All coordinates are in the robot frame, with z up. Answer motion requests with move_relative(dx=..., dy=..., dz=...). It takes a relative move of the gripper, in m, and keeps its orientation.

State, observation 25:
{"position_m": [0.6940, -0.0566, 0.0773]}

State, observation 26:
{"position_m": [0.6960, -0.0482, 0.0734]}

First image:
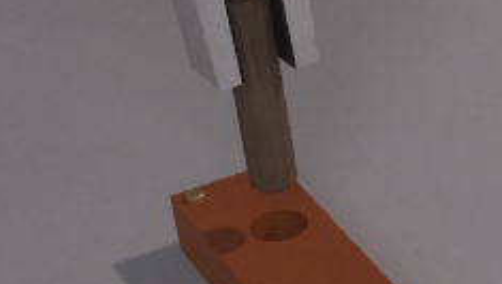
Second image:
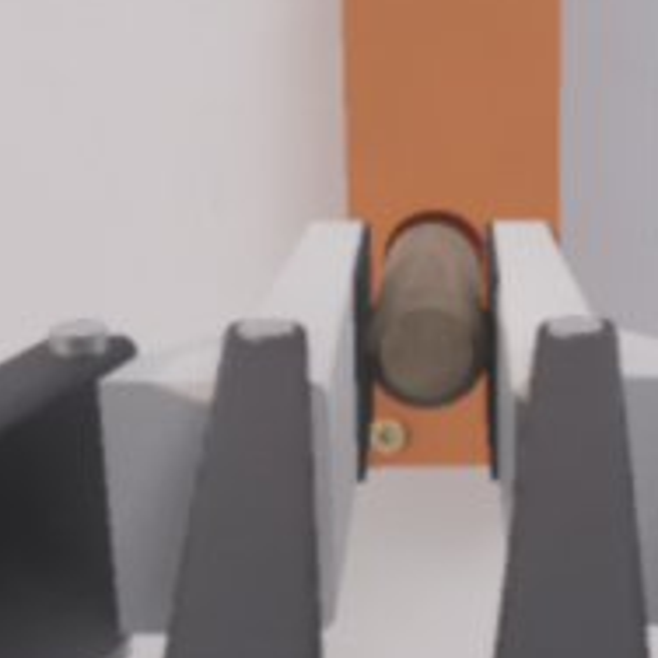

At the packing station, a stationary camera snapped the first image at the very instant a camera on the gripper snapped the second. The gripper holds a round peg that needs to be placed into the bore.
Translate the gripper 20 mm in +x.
move_relative(dx=0.0200, dy=0.0000, dz=0.0000)
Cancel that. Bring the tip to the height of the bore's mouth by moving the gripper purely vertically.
move_relative(dx=0.0000, dy=0.0000, dz=-0.0137)
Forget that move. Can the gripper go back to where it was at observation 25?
move_relative(dx=-0.0020, dy=-0.0084, dz=0.0039)
